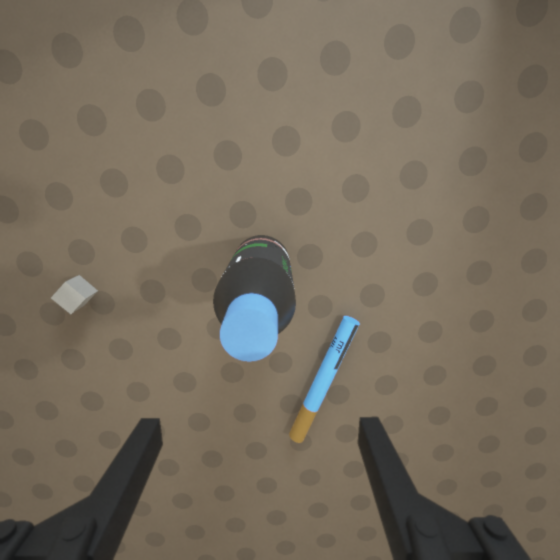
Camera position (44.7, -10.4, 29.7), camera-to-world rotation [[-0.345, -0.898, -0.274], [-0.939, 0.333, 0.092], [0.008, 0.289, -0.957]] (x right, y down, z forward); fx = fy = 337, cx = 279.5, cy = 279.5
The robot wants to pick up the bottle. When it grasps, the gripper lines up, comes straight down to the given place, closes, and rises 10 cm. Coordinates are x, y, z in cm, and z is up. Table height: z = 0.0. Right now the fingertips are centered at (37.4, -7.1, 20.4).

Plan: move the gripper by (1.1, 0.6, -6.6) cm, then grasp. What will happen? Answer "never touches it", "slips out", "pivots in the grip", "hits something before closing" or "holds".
holds

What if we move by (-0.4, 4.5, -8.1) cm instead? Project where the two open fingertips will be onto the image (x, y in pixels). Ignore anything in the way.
(139, 358) and (252, 357)

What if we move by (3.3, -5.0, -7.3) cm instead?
(272, 245) and (402, 245)
